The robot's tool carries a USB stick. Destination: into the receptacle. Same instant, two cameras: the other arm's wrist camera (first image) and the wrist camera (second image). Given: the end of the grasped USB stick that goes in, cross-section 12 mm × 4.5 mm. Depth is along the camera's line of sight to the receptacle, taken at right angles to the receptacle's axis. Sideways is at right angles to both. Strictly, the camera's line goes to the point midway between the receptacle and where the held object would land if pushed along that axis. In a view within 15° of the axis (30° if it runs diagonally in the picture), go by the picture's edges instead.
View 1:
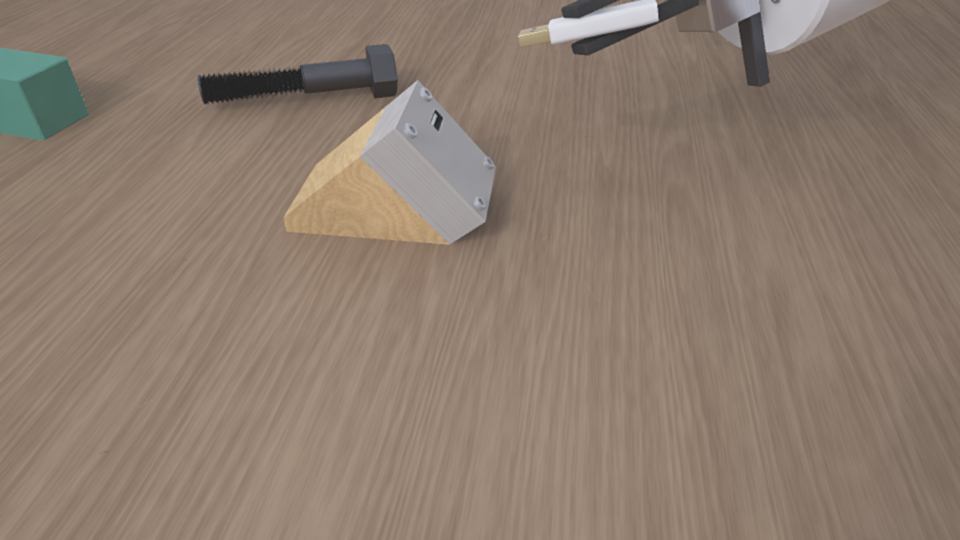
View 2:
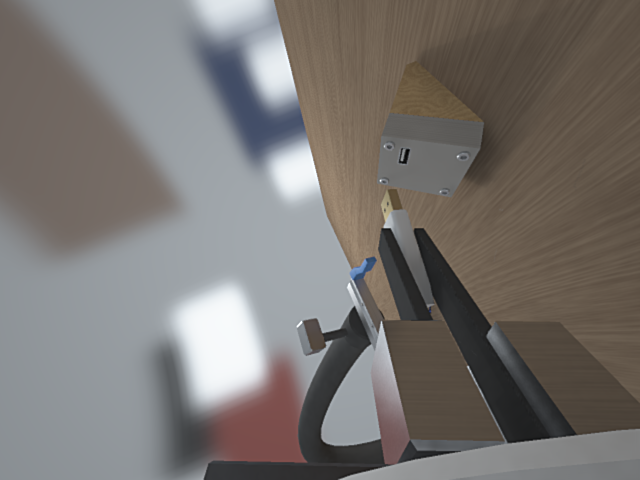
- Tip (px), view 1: [520, 38]
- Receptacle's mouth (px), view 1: [436, 120]
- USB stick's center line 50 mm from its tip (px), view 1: [652, 10]
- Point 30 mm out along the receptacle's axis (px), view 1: [494, 75]
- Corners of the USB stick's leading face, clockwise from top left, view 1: [520, 30], [522, 41], [520, 47], [517, 35]
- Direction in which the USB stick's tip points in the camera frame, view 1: [-0.96, 0.13, 0.24]
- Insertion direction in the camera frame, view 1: [-0.75, 0.45, 0.48]
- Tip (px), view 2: [388, 196]
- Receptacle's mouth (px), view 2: [404, 156]
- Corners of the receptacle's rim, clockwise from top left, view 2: [401, 147], [410, 148], [406, 164], [398, 163]
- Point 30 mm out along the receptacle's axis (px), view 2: [392, 197]
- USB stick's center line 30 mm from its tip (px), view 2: [404, 255]
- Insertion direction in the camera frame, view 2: [0.34, -0.87, 0.35]
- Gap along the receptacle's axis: 42 mm
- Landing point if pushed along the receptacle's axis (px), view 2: [407, 133]
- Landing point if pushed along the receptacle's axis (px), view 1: [441, 100]
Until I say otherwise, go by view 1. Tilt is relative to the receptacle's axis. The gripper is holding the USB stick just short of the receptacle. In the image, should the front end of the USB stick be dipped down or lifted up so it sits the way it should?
down
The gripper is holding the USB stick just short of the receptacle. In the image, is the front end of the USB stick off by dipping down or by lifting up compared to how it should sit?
up
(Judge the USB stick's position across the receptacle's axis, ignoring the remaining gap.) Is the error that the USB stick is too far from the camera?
Yes
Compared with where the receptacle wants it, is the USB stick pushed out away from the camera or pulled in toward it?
Pushed out
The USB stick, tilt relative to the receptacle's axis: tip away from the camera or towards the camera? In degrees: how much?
Towards, 7 degrees
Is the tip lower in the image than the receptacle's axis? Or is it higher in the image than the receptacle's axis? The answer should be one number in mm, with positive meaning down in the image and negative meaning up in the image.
-5
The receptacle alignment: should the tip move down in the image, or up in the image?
Down
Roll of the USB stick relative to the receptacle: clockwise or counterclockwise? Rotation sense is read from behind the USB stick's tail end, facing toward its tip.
Clockwise
